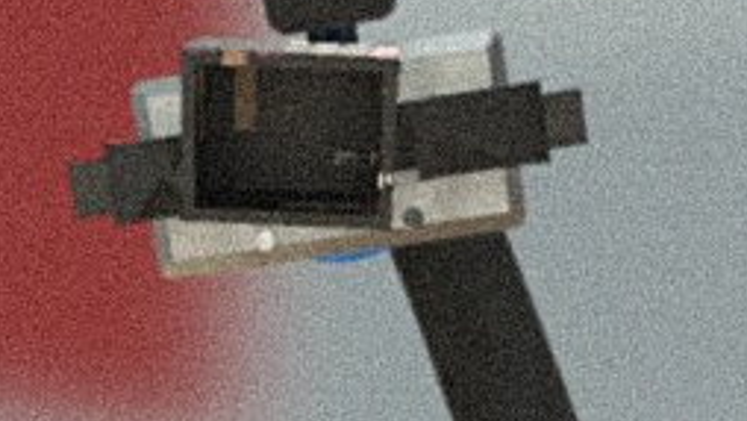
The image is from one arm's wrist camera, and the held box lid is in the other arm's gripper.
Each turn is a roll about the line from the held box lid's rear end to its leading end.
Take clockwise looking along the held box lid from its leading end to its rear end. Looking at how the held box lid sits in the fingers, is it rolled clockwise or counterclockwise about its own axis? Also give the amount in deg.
Clockwise, 11°

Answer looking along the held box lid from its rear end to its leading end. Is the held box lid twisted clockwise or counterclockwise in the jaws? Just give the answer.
Counterclockwise

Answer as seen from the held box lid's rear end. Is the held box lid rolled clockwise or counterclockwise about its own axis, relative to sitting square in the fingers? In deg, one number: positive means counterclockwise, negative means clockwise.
11

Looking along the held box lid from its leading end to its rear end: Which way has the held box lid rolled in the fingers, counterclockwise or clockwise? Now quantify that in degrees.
Clockwise, 11°
